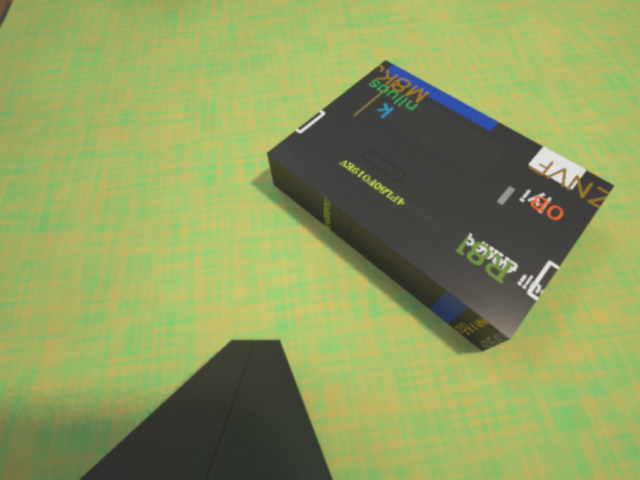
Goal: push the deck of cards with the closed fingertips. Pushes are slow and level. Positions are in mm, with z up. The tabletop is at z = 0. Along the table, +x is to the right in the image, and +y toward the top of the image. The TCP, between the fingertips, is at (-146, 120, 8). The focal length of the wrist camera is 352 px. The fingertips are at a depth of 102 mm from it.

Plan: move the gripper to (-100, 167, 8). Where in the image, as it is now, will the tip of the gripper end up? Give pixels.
(399, 217)

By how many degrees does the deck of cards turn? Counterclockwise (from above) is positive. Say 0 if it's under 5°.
0

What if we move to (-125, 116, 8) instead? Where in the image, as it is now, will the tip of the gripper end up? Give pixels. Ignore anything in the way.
(331, 374)

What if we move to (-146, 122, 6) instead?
(260, 354)
